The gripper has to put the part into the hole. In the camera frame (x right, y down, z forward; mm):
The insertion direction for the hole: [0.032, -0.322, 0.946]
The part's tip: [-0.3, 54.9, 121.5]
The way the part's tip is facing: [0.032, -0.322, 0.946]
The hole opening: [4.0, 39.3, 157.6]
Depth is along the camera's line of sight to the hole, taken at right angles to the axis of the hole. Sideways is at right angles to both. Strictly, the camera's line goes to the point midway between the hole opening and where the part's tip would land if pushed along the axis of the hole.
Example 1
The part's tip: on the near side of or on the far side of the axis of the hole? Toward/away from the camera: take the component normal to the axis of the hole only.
far side

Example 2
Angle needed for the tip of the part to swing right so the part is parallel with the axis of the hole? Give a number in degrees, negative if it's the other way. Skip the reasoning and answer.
0

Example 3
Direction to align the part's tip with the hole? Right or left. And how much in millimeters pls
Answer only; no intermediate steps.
right, 3 mm
